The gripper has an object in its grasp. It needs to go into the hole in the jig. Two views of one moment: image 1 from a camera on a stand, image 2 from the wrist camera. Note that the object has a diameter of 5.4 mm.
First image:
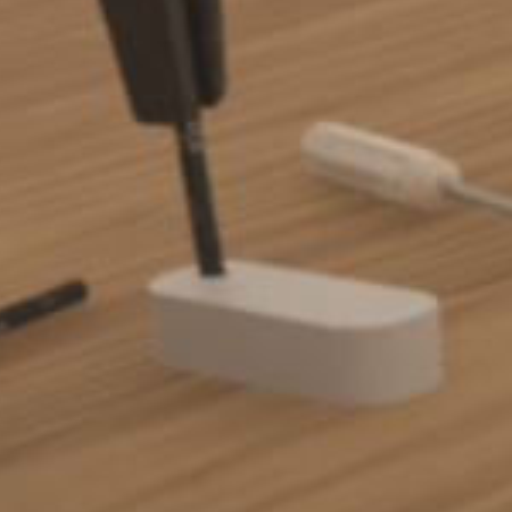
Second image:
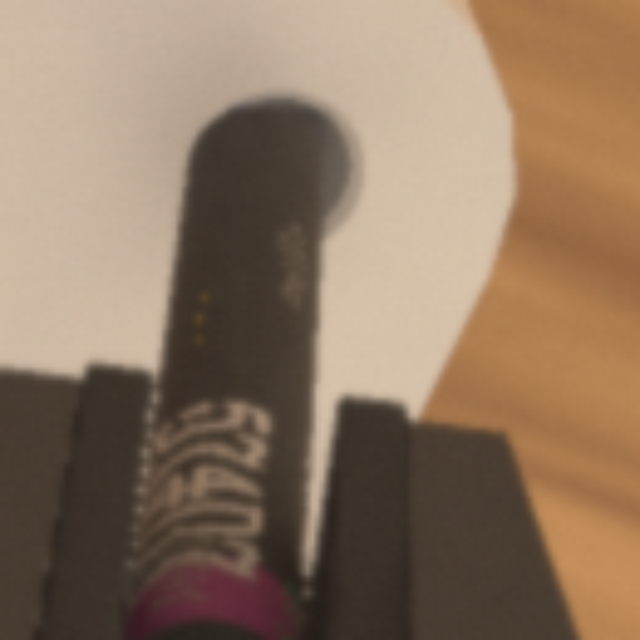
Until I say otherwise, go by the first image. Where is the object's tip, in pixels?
(212, 272)
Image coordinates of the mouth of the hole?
(215, 274)
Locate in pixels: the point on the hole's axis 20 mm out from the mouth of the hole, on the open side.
(206, 176)
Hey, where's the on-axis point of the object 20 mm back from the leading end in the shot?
(196, 178)
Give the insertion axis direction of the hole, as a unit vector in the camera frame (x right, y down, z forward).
[0.11, 0.89, 0.43]
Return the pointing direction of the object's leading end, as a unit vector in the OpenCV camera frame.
[0.18, 0.83, 0.52]
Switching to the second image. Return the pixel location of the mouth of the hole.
(277, 174)
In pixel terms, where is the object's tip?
(256, 172)
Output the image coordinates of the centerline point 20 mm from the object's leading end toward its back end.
(235, 394)
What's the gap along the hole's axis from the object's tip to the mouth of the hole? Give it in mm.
0 mm
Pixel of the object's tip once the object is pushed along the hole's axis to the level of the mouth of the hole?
(254, 167)
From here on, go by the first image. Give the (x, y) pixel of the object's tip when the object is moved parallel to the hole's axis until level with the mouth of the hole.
(212, 275)
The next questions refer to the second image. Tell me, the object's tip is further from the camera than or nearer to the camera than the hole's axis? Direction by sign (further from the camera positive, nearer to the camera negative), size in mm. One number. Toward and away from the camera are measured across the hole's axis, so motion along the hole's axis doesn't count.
-1
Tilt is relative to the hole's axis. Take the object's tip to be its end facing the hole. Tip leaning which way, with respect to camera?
Away from the camera.
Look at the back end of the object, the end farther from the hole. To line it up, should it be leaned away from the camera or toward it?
Away
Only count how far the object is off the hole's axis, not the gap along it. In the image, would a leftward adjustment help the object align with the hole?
No
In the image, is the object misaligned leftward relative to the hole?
Yes
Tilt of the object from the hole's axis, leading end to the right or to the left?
Right
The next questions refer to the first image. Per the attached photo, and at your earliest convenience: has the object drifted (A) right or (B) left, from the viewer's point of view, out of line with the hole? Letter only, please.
B
